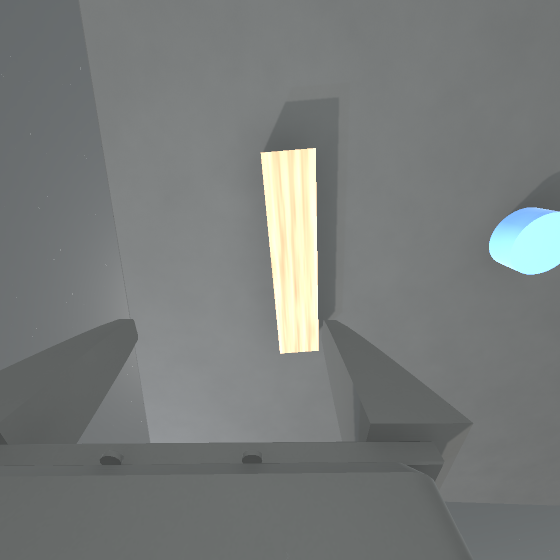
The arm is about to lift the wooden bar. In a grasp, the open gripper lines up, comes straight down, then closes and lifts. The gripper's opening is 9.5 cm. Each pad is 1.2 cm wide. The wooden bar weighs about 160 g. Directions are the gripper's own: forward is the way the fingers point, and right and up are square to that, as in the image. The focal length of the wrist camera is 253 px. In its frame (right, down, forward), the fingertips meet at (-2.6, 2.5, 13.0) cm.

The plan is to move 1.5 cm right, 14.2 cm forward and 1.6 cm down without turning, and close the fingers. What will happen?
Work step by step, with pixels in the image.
Open fingertips: (220, 260) and (311, 261)
Their height above the table: 0.5 cm
Way in: a finger hits the wooden bar at (315, 265).
Answer: A finger hits the wooden bar on the way in.
